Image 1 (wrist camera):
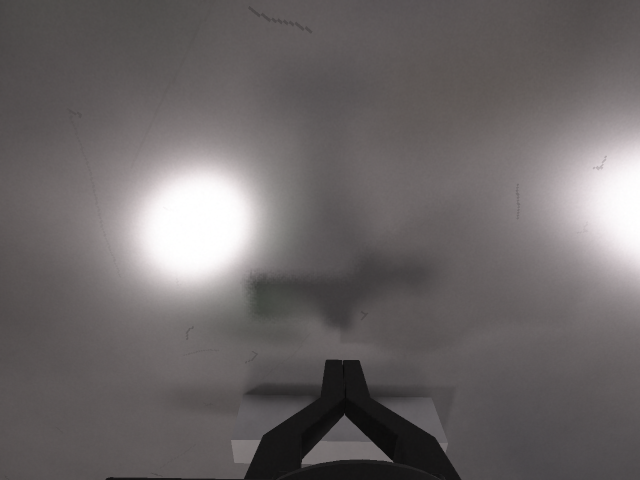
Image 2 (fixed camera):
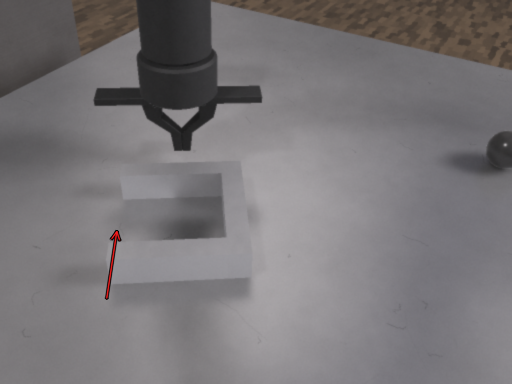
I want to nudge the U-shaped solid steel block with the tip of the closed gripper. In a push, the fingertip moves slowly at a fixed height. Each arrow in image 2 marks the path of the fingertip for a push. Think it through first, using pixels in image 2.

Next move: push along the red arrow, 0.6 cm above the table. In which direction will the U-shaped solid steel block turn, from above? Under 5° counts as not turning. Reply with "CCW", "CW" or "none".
Center of mass: (196, 216)
Path: (106, 298) to (116, 231)
Looking along the push, its line passes 5.5 cm left of the center of mass.
Pushing on the left turns it clockwise.
Answer: CW
